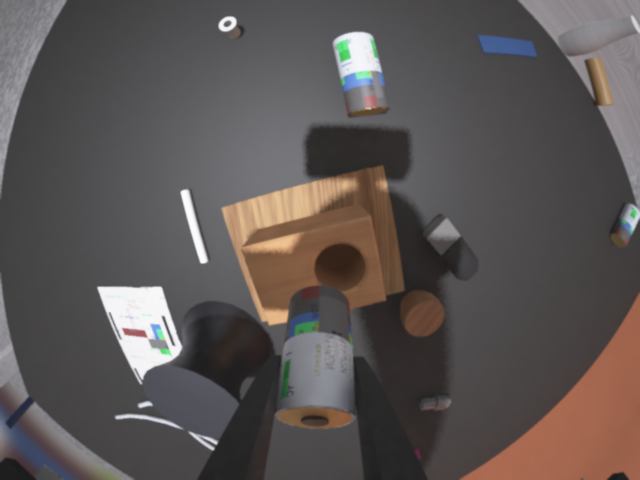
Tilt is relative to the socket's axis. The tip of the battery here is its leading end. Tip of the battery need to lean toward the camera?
No
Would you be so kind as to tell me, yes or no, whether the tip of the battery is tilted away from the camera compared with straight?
No
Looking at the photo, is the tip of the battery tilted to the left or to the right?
To the right.
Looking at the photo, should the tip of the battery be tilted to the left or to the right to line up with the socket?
To the left.
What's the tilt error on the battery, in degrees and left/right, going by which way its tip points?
3° right
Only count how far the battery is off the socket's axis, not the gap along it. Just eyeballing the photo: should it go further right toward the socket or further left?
It should go further right.
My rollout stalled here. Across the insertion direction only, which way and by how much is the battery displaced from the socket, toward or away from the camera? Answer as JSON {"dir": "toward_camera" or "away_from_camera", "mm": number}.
{"dir": "away_from_camera", "mm": 5}
